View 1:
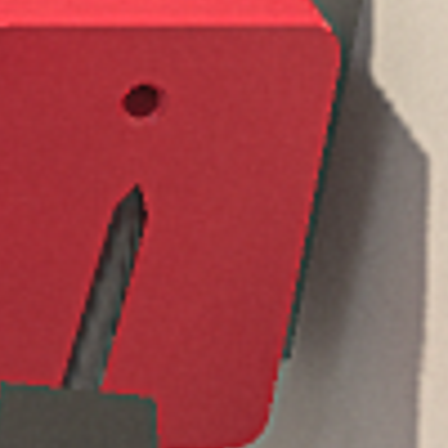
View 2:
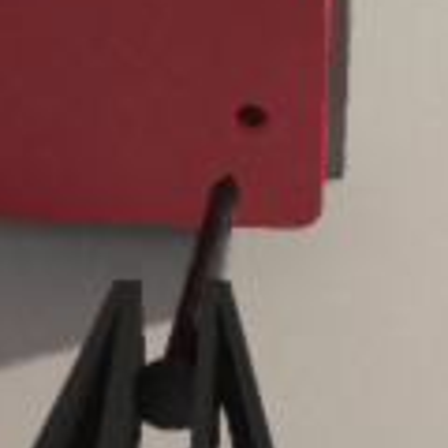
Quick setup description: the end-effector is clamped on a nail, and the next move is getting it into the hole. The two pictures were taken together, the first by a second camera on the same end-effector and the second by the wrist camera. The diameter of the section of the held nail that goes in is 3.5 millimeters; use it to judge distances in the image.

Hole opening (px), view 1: (143, 105)
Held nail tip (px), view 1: (138, 186)
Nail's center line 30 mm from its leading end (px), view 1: (86, 365)
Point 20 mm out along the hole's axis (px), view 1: (193, 208)
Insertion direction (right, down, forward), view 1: [-0.33, -0.57, 0.75]
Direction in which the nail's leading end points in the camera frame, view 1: [0.06, -0.55, 0.83]
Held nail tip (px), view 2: (230, 174)
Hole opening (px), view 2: (249, 120)
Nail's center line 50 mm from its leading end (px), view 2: (174, 383)
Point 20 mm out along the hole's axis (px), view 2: (237, 234)
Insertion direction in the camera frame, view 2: [0.01, -0.73, 0.68]
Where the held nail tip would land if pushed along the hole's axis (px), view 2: (239, 98)
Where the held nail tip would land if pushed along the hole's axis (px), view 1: (106, 116)

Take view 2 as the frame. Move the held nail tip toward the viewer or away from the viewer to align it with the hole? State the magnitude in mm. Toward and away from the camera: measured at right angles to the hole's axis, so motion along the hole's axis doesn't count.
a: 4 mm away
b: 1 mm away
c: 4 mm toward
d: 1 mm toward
a

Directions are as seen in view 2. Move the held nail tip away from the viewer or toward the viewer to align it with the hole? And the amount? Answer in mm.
Away, 4 mm

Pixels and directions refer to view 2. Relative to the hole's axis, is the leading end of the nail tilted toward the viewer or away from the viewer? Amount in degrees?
Away, 22.8 degrees

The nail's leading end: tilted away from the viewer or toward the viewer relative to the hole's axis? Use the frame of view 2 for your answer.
Away

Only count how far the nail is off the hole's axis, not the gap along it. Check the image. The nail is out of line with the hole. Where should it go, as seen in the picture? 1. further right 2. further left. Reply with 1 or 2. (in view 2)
1

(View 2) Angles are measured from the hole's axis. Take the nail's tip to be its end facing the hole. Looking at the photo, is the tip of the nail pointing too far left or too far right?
It's pointing too far right.

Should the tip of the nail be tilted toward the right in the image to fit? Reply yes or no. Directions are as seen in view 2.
no

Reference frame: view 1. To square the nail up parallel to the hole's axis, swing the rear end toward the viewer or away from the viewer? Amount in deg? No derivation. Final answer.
Away, 10.6 degrees

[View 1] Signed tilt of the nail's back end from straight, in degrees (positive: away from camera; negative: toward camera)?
-10.6°
